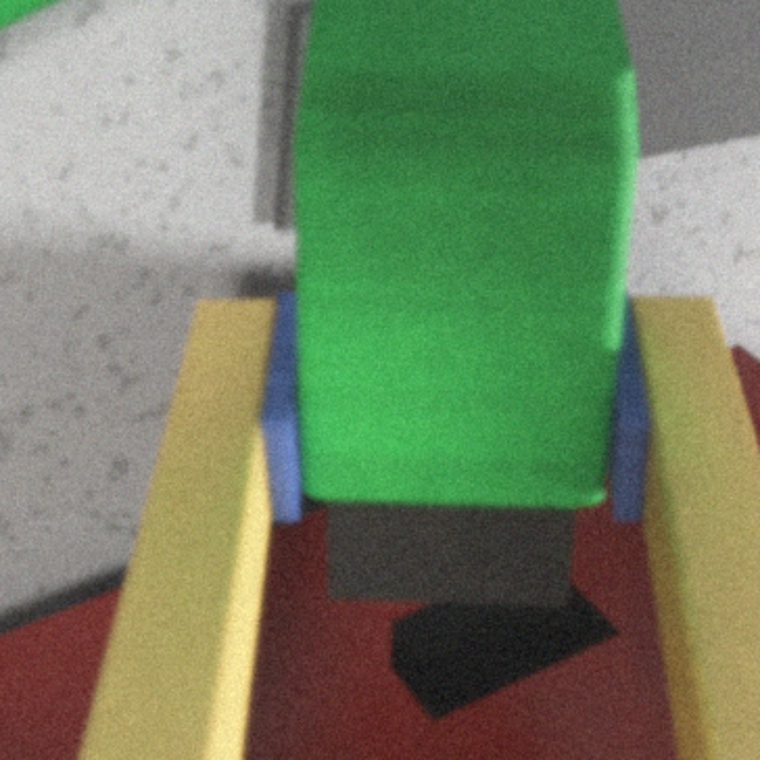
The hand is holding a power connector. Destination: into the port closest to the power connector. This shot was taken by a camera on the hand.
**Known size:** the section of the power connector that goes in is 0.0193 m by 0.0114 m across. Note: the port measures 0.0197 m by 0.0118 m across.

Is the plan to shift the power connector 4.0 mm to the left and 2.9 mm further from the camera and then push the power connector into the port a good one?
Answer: Not yet. That move goes the wrong way. Twist the power connector 32° anticlockwise, as seen from its back end. Move the power connector 4.0 mm to the right and 2.9 mm further from the camera. Then guide it straight in.
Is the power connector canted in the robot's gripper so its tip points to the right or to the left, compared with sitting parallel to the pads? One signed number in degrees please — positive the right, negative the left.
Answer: -2
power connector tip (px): (447, 557)
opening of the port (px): (492, 632)
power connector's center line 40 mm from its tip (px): (462, 131)
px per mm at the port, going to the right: 11.3
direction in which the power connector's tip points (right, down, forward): [0.01, 0.85, 0.53]
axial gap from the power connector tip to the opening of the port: 11.7 mm
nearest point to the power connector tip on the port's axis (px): (496, 535)
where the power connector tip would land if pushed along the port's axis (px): (445, 655)
